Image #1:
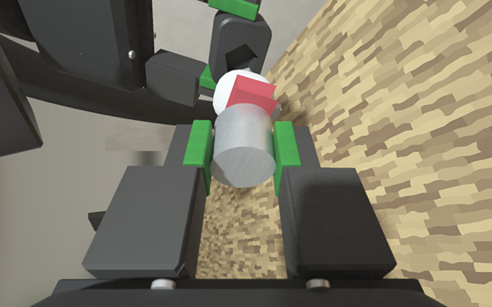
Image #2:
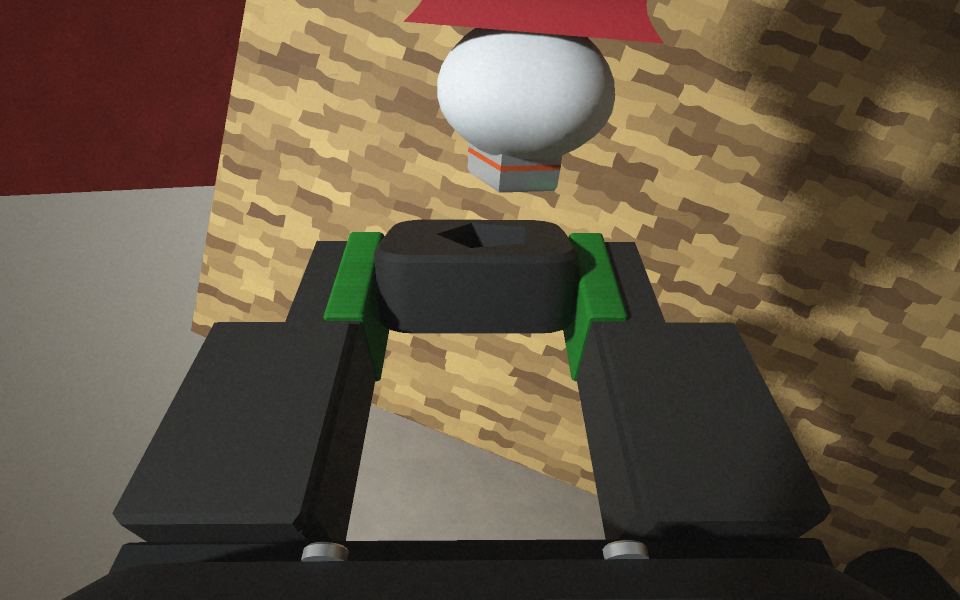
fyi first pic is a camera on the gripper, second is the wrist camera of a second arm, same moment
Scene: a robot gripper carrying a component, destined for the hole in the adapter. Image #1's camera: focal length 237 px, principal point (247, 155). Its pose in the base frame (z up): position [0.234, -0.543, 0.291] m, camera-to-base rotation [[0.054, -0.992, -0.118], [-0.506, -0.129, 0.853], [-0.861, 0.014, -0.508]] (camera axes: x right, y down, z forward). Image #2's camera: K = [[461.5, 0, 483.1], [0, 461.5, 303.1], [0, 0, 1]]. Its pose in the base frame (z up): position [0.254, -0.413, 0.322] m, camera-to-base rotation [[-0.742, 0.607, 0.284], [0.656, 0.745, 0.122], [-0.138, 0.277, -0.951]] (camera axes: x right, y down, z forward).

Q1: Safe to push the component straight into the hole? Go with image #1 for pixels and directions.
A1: No. Tilt the component's tail end 12° to the right and 4° further from the camera, pivoting on its leading end. Roll it 5° anticlockwise, as seen from its tail end. Shift the component 3.1 mm to the right and 5.0 mm nearer to the camera. Then push it straight in.
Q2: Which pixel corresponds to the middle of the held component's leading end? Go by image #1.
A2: (243, 81)
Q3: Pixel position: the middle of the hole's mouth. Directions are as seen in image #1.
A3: (241, 61)
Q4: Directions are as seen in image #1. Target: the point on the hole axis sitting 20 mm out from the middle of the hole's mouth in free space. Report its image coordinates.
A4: (248, 80)
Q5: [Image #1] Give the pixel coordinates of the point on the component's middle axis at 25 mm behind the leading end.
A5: (243, 109)
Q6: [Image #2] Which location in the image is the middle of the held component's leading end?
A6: (515, 177)
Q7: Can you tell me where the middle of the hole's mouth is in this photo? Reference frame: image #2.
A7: (487, 234)
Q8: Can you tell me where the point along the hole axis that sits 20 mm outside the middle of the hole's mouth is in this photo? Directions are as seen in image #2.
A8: (488, 138)
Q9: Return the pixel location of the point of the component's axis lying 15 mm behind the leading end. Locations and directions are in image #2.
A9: (524, 101)
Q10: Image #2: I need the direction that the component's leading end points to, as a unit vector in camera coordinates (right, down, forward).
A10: [-0.07, 0.81, 0.58]
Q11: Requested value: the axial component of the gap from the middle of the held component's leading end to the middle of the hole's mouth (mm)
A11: 12.3
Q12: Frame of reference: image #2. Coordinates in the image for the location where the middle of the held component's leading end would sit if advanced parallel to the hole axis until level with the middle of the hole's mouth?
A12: (513, 234)
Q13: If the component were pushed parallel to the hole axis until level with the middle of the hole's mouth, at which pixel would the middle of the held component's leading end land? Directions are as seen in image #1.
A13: (239, 70)
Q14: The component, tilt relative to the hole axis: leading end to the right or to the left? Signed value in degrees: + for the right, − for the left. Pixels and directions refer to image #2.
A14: -4
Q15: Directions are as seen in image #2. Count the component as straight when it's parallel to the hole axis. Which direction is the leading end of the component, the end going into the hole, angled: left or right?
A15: left
